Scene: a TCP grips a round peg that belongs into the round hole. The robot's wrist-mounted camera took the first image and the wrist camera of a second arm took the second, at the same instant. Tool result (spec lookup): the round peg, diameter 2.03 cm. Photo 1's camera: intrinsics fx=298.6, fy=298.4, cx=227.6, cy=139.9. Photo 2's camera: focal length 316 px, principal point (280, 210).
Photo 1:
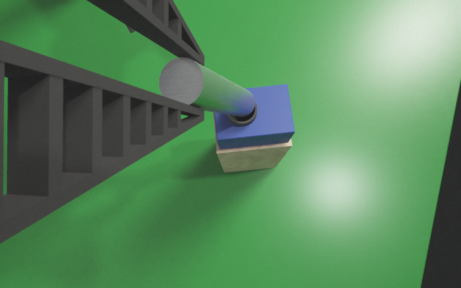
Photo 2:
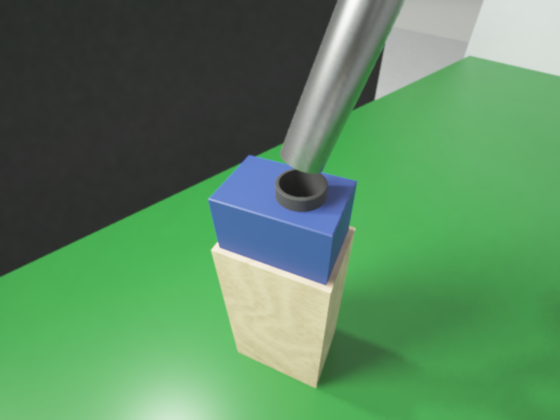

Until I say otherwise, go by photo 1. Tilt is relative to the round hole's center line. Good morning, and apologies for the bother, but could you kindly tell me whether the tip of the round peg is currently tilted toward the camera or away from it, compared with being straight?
Away
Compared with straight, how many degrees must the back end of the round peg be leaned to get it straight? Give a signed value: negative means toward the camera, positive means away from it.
+16°
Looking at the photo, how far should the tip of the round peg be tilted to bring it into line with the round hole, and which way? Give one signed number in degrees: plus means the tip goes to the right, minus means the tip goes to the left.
-14°
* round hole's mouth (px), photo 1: (241, 108)
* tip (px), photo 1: (241, 102)
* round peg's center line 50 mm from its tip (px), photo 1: (220, 95)
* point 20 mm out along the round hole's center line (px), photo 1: (241, 99)
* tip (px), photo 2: (302, 160)
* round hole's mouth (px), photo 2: (301, 182)
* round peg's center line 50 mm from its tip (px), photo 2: (355, 37)
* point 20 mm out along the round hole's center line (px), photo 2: (302, 144)
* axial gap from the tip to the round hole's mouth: 12 mm
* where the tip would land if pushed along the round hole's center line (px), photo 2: (301, 182)
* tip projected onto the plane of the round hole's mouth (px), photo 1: (241, 108)
